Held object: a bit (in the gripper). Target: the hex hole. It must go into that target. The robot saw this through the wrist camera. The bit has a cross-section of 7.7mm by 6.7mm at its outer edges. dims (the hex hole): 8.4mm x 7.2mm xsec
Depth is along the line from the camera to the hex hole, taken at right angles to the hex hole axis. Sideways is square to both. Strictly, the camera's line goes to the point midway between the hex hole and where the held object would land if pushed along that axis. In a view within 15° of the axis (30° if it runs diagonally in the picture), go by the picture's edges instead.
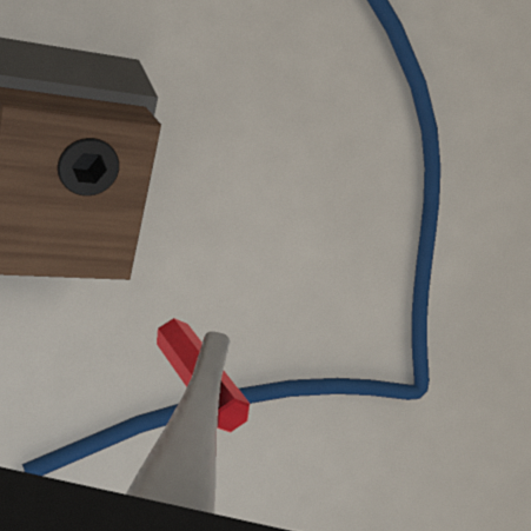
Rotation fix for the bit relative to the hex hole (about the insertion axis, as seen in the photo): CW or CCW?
CCW

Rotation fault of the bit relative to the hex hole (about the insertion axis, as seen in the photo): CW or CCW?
CW

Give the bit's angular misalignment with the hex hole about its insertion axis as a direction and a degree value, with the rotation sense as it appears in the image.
clockwise 22.9 deg

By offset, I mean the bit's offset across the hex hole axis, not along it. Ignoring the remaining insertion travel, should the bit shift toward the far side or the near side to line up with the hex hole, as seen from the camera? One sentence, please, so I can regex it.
It should shift toward the near side.

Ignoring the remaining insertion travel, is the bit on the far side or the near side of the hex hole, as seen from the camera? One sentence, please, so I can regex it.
It is on the far side.

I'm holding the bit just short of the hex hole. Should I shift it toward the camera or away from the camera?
I should shift it toward the camera.

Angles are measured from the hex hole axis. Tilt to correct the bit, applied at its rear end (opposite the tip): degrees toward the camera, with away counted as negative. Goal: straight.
2.3°

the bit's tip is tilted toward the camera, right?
yes

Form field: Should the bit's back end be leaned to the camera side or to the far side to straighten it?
The back end should be leaned 2.3° to the camera side.

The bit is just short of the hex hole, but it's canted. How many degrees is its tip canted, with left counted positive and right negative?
+3.2°

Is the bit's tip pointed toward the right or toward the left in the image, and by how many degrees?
Toward the left, 3.2°

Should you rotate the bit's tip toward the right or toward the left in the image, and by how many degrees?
Toward the right, 3.2°
